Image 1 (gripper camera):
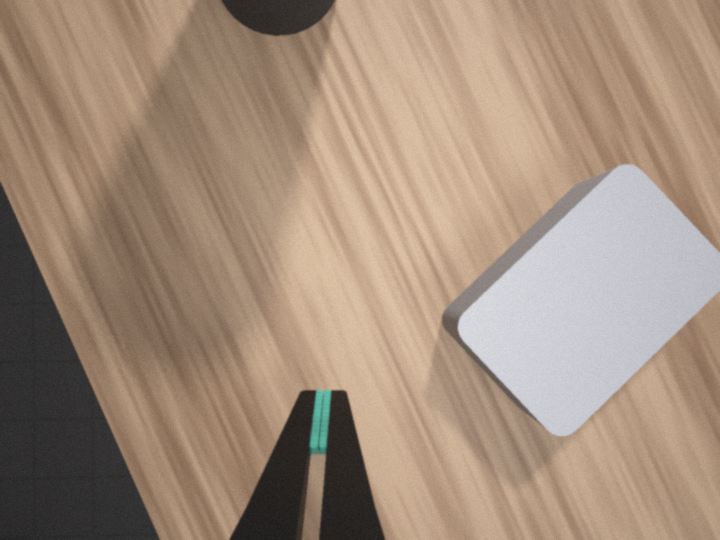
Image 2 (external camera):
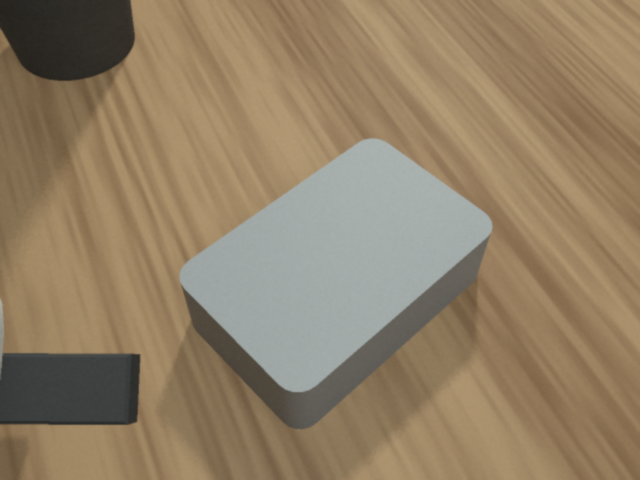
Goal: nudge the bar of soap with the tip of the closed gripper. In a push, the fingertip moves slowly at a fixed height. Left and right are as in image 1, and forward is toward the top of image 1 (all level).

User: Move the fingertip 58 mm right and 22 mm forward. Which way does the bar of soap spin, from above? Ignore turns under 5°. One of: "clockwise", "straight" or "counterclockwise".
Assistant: straight

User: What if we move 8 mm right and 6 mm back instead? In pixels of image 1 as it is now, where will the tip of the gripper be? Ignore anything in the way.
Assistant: [347, 409]
